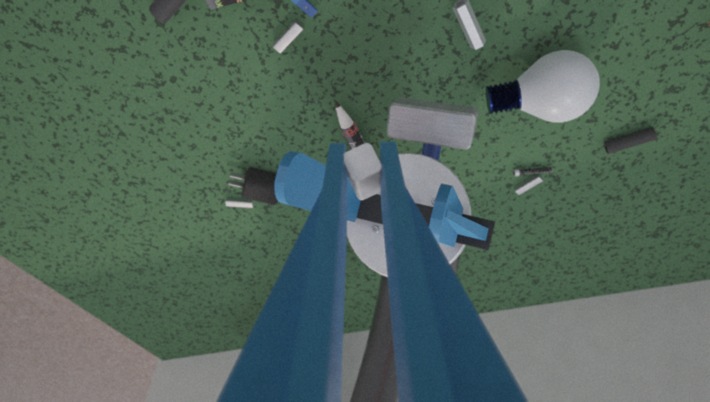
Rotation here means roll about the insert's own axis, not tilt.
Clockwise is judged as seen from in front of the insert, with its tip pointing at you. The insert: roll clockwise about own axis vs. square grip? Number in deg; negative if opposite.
24
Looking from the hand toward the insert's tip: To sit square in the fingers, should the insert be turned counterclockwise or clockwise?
clockwise
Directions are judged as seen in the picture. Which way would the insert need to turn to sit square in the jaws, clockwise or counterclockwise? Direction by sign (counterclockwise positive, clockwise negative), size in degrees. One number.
-24
